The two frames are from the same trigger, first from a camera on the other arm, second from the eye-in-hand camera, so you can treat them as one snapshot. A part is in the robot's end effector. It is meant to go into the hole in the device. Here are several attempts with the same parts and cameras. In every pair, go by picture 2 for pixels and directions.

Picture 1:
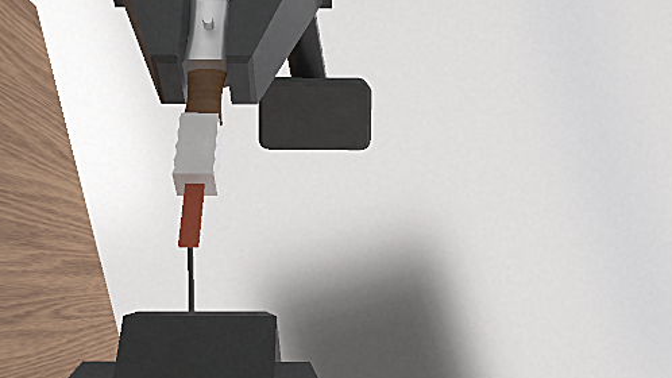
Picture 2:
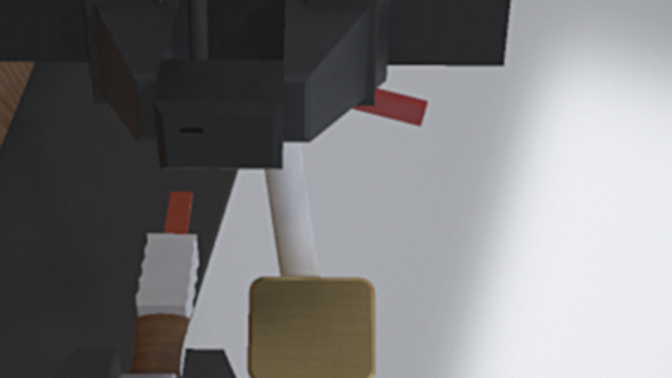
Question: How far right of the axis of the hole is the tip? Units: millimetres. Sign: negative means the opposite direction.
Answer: 0.0
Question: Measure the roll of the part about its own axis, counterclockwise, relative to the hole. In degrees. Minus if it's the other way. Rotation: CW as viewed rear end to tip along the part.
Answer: 0

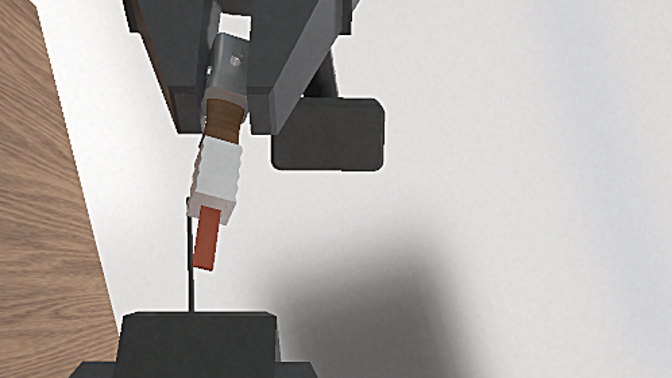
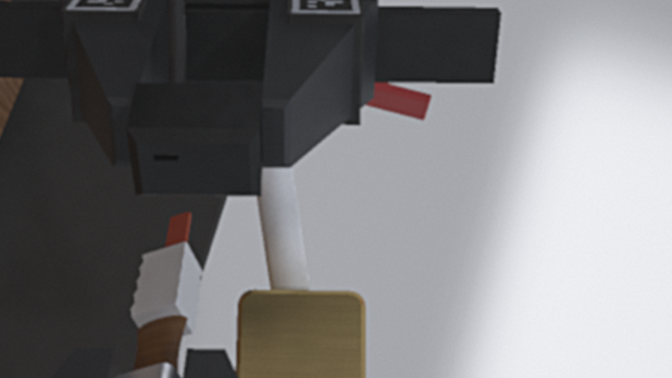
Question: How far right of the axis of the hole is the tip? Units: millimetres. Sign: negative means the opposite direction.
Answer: 4.3
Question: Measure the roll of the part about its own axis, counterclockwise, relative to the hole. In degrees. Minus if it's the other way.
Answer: 21

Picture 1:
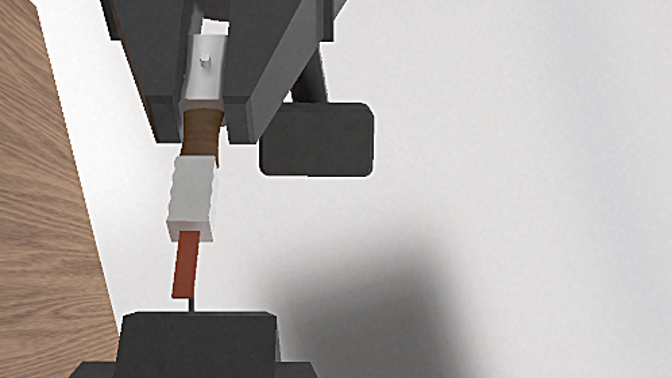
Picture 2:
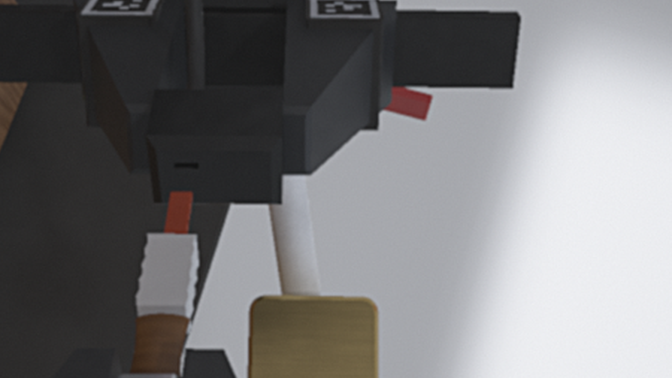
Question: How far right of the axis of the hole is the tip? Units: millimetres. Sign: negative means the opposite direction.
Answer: 0.0
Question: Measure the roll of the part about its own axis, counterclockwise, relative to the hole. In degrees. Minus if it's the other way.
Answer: 0

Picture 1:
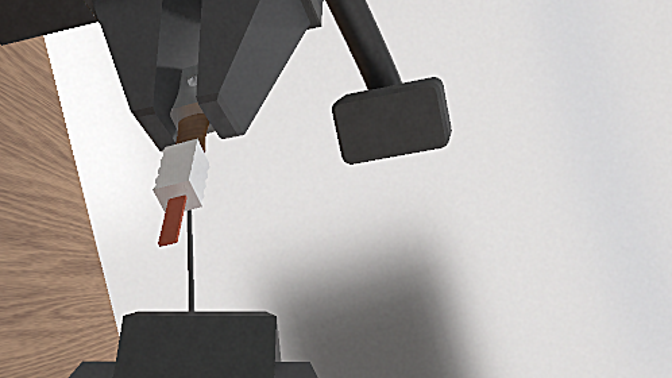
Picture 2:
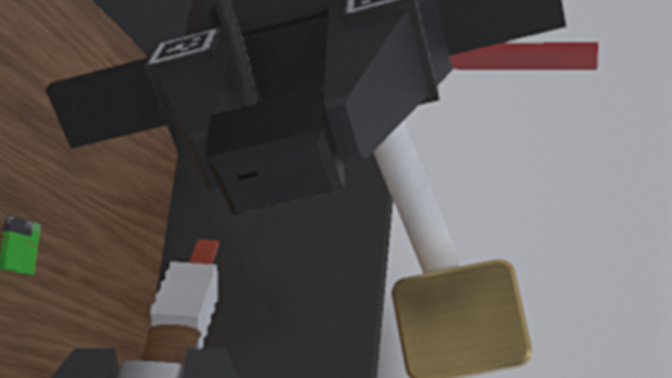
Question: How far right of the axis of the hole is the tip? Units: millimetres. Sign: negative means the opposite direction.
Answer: -6.1
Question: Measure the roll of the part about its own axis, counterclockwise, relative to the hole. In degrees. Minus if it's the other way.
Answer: -17
